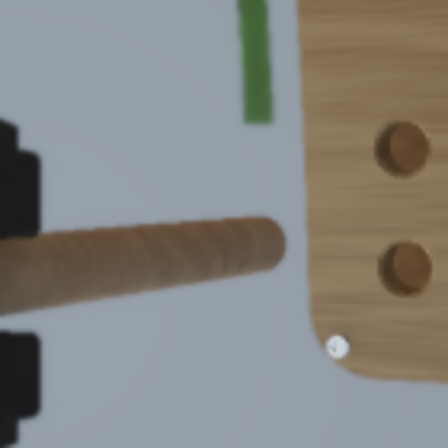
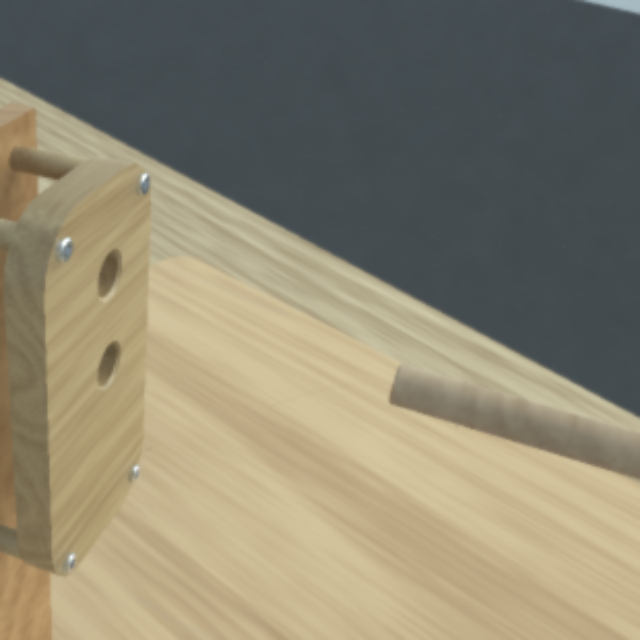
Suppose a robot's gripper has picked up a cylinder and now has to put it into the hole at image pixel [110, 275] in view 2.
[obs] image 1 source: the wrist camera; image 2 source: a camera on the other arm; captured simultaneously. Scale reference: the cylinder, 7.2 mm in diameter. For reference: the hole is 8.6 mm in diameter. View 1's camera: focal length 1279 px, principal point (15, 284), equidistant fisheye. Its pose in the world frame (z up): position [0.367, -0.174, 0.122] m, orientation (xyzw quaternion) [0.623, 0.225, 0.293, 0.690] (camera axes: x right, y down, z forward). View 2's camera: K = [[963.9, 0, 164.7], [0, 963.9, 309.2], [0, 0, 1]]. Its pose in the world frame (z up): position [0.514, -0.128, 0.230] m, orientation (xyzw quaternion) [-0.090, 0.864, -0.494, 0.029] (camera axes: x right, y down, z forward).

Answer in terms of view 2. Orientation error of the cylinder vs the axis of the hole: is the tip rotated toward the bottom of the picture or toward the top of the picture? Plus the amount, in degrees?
2 deg up

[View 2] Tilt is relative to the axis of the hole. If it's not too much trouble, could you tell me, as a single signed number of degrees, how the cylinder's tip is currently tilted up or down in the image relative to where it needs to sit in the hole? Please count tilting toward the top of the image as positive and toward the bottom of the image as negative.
+2°

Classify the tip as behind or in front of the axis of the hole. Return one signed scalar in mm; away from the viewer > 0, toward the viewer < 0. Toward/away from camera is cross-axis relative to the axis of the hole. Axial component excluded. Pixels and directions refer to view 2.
8.0

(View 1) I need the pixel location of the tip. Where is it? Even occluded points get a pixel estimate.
(262, 243)

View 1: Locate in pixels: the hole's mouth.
(405, 268)

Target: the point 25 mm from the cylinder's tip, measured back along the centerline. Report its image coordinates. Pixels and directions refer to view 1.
(168, 255)

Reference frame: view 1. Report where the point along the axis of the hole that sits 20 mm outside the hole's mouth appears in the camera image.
(368, 284)

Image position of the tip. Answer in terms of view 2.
(393, 383)

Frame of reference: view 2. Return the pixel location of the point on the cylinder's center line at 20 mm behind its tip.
(514, 419)

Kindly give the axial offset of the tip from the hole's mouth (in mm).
51.8

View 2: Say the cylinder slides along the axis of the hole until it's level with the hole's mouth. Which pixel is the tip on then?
(118, 311)

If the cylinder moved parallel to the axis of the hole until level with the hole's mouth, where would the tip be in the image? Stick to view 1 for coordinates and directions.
(383, 210)

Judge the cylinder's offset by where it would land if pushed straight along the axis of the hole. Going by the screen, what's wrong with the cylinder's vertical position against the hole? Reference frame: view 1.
It's high

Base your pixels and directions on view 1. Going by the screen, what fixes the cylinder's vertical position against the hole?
Bring it lower
